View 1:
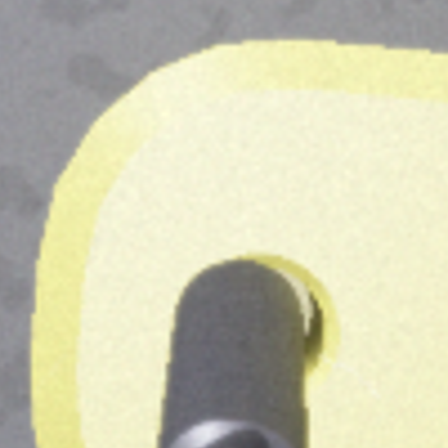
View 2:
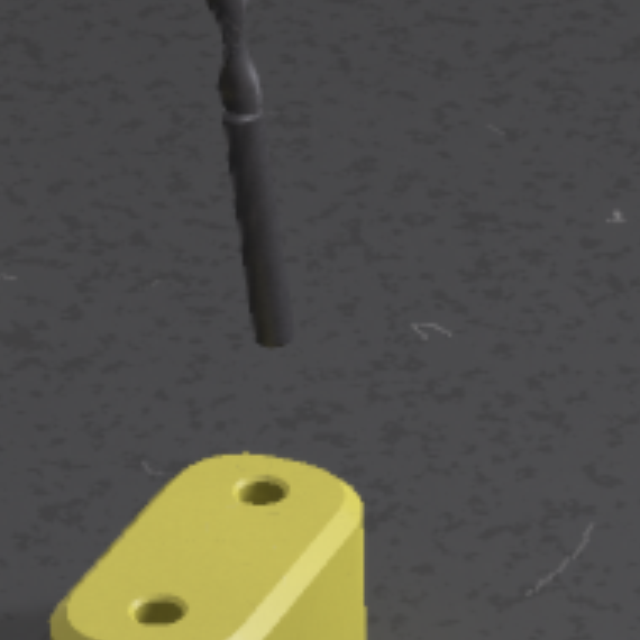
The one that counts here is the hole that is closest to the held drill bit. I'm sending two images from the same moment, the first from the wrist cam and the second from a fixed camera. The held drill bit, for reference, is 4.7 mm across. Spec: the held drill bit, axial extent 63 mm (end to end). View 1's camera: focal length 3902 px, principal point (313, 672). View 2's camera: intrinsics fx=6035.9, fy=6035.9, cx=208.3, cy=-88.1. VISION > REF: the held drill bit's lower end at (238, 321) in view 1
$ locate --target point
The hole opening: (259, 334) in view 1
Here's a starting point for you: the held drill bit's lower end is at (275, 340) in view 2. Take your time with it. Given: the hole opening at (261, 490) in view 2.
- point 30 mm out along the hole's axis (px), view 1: (283, 396)
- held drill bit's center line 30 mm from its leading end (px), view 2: (239, 94)
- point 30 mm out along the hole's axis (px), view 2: (254, 255)
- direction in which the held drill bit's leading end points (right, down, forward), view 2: [0.13, 0.92, 0.36]
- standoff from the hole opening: 19 mm
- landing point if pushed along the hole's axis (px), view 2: (279, 486)
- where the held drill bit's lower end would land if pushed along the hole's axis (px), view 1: (228, 291)

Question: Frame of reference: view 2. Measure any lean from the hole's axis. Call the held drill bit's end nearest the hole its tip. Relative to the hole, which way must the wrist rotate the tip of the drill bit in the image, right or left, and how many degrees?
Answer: Left, 6 degrees

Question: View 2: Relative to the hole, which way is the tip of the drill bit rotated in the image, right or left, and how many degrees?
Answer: Right, 6 degrees

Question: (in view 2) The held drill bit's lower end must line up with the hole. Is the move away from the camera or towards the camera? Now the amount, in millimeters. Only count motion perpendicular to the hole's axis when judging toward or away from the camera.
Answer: towards, 1 mm

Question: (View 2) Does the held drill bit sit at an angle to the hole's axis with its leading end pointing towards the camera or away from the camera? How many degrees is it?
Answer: towards, 4 deg

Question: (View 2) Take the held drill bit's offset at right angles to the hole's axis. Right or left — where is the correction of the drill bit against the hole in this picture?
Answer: Left

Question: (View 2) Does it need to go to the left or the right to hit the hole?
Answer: left

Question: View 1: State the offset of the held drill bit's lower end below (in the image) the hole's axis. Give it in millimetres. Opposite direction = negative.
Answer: -2

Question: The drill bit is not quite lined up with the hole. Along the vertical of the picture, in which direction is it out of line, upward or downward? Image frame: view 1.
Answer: Upward
